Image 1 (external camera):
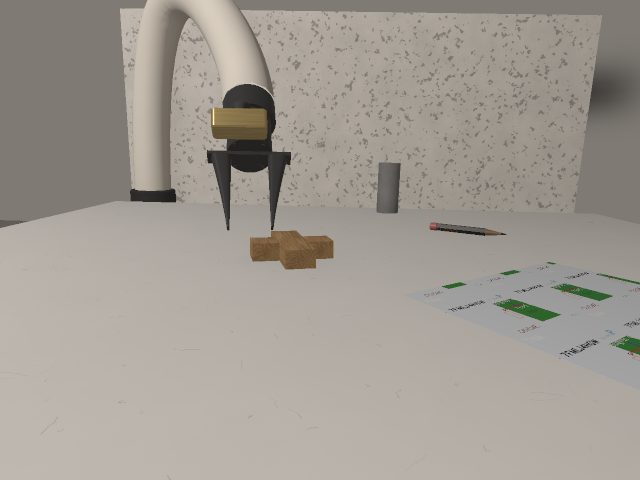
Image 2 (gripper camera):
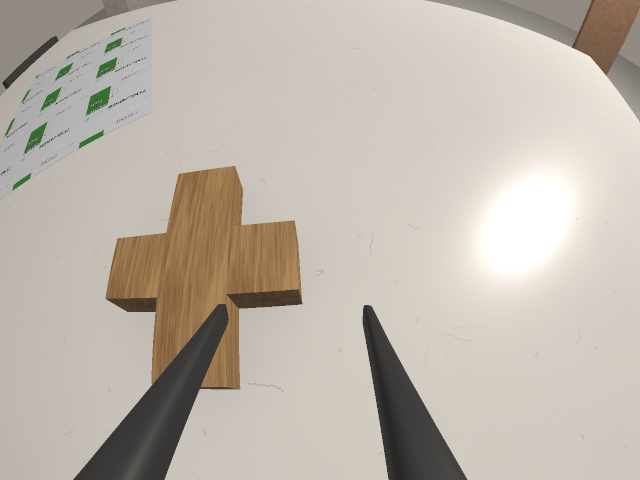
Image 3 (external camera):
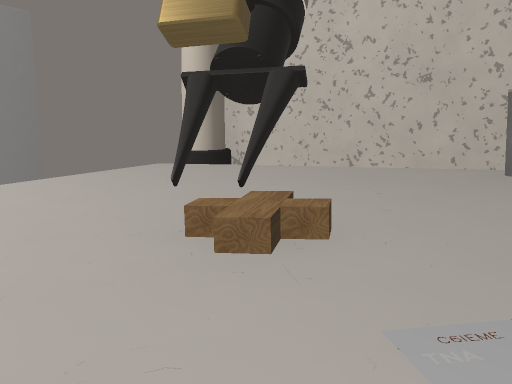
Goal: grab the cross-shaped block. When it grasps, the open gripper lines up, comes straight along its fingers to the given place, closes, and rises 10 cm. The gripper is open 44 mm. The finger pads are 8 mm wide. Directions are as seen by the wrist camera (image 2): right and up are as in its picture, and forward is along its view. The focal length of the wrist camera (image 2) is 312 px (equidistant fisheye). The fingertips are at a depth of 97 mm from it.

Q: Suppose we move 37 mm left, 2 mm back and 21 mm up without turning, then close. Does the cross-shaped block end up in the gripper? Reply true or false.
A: false

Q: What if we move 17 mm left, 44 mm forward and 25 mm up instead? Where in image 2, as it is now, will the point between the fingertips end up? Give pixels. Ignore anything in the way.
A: [263, 236]

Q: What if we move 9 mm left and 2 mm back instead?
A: [264, 314]

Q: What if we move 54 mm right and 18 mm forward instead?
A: [435, 300]

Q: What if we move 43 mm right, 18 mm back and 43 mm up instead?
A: [445, 168]
